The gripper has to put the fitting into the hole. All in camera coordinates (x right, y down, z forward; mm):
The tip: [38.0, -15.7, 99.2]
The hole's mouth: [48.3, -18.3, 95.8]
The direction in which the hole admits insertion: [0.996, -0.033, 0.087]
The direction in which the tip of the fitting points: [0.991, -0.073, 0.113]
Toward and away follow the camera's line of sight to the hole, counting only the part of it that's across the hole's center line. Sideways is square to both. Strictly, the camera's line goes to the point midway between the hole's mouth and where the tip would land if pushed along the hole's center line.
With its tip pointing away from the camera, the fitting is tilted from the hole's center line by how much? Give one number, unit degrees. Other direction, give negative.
2
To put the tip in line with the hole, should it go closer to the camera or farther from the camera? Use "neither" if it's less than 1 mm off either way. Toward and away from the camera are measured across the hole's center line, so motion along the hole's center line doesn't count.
Closer
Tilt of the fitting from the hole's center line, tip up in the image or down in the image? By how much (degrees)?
2° up
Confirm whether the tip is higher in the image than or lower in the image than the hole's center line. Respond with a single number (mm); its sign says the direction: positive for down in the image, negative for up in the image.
3
